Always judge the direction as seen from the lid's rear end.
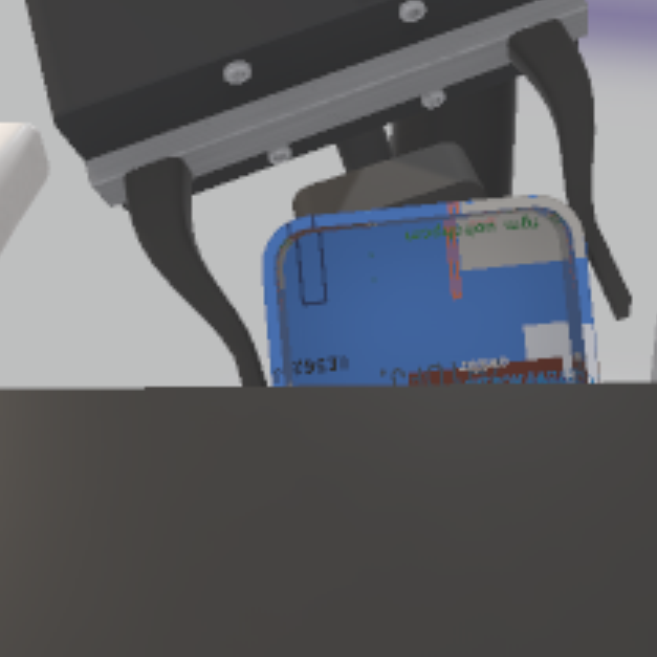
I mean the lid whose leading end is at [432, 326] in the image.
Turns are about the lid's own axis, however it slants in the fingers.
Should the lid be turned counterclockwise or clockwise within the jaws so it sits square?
clockwise
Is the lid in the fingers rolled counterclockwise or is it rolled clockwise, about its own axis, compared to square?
counterclockwise
